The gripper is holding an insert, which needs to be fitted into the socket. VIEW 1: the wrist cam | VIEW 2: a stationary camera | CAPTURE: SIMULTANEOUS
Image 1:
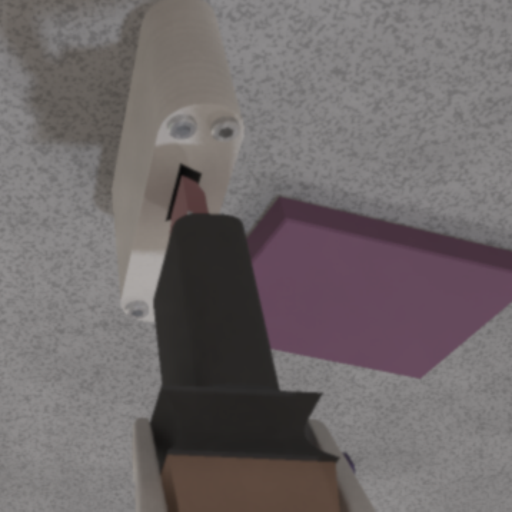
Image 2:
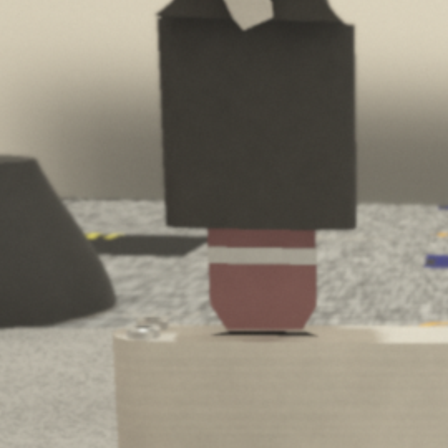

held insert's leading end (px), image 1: [184, 197]
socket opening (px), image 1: [184, 193]
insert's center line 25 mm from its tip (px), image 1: [202, 304]
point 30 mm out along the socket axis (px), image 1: [206, 325]
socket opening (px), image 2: [265, 333]
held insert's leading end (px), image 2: [265, 328]
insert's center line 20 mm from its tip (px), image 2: [262, 205]
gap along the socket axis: 0.9 mm
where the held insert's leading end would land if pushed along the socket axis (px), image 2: [265, 333]
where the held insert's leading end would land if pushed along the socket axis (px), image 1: [184, 193]
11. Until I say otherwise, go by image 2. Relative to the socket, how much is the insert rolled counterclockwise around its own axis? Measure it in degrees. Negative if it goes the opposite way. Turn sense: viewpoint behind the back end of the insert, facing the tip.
0
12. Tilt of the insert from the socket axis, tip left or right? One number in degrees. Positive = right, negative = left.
0
